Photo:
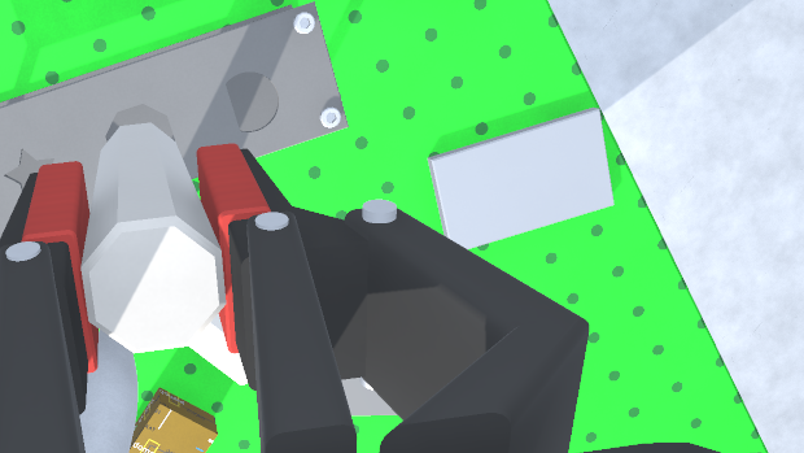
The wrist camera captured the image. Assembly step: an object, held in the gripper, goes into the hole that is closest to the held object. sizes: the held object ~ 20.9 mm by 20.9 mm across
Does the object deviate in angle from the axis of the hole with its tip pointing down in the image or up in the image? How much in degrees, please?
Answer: 1 degree up
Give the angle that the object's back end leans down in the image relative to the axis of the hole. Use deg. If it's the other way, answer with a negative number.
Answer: +1
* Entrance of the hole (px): [140, 138]
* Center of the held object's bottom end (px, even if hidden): [139, 160]
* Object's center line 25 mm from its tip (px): [142, 179]
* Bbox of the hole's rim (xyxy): [106, 105, 174, 171]
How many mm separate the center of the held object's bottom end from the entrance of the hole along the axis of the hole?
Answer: Unclear from nearly end-on: probably 26 to 51 mm. A side view would help.
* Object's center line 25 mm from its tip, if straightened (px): [139, 179]
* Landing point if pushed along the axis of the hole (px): [140, 138]
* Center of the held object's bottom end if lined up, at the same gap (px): [139, 160]
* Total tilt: 2 degrees
